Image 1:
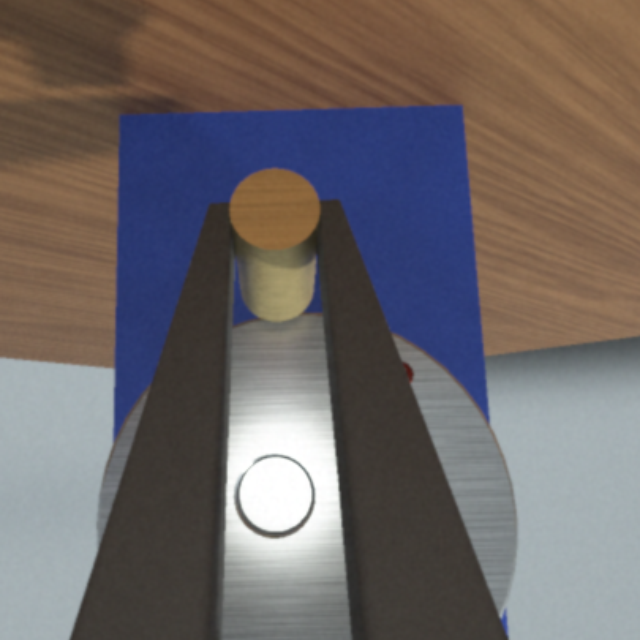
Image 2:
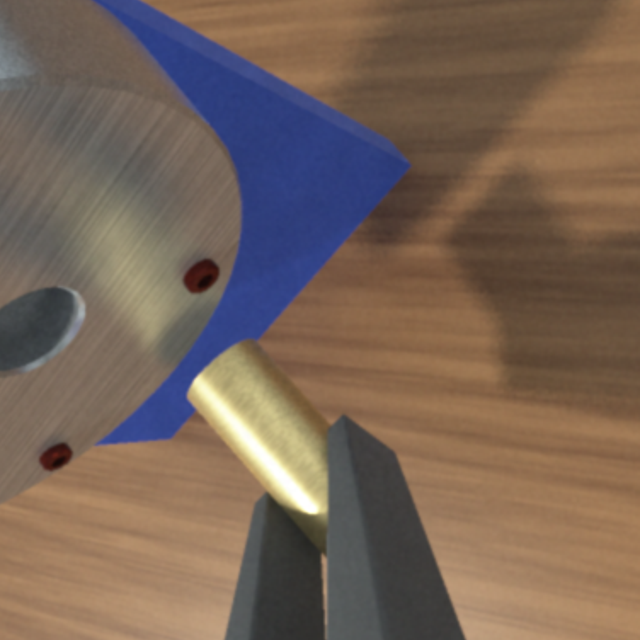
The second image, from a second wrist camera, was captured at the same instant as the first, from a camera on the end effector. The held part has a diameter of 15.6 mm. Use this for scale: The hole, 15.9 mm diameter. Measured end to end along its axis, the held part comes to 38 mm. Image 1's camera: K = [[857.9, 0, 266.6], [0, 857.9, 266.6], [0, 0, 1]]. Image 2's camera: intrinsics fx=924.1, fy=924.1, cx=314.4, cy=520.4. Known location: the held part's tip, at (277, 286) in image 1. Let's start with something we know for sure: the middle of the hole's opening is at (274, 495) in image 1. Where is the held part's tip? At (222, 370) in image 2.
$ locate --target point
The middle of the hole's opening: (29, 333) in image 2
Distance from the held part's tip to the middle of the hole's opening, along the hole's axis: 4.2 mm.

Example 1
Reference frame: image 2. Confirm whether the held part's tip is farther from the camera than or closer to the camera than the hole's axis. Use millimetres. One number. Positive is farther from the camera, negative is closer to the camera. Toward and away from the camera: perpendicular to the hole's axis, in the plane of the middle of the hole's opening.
38.2
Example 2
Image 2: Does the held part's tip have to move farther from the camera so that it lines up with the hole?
No
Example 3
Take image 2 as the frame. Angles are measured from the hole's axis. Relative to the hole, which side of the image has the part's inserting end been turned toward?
Left
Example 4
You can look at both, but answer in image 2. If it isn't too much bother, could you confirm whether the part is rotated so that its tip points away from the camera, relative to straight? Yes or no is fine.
No
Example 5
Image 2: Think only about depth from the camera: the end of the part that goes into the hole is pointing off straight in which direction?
Toward the camera
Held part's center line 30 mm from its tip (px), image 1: (275, 228)
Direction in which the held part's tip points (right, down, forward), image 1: [0.02, 0.38, 0.93]
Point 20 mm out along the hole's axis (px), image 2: (110, 447)
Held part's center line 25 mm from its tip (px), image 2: (316, 477)
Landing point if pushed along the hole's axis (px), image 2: (208, 352)
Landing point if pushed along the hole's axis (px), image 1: (277, 291)
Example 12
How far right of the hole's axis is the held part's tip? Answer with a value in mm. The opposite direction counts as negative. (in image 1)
0.6
